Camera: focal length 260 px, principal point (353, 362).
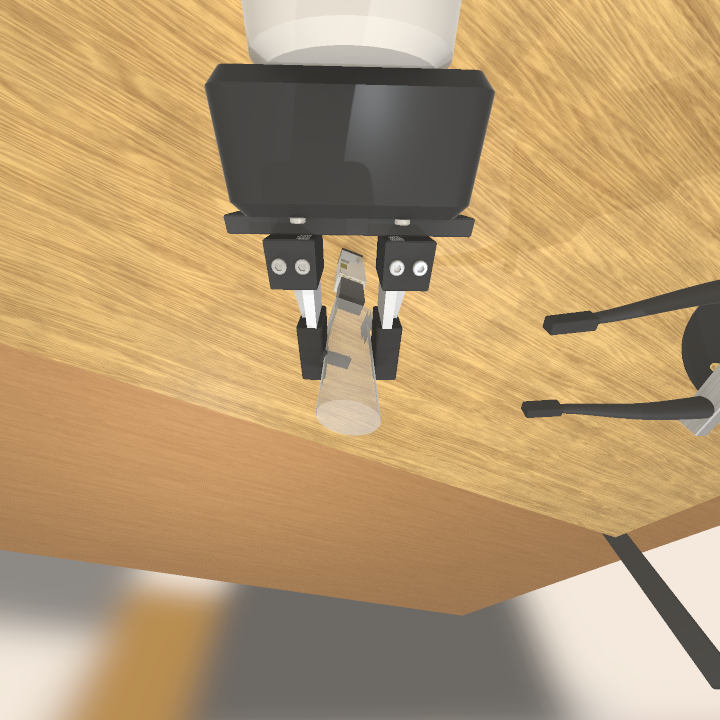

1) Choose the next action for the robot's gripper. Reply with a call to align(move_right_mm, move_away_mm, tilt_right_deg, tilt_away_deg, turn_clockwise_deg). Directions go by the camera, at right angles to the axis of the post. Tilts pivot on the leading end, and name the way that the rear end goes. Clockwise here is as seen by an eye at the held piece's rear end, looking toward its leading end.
align(0.0, -0.1, 0, 0, 0)

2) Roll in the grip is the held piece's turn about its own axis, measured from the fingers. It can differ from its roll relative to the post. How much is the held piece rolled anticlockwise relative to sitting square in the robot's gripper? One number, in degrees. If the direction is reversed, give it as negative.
-19.3
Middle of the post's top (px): (349, 304)
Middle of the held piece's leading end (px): (349, 314)
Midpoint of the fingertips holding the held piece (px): (349, 365)
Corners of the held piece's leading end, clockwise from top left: (336, 296), (371, 308), (362, 330), (328, 319)
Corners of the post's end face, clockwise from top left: (339, 292), (365, 301), (359, 315), (334, 307)
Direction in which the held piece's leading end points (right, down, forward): [-0.01, -0.57, 0.82]
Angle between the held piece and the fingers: 90.0°
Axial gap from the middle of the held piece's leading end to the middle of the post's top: 15 mm
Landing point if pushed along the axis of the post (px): (349, 304)
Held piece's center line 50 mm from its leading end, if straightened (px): (349, 360)
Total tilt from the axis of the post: 0.0°
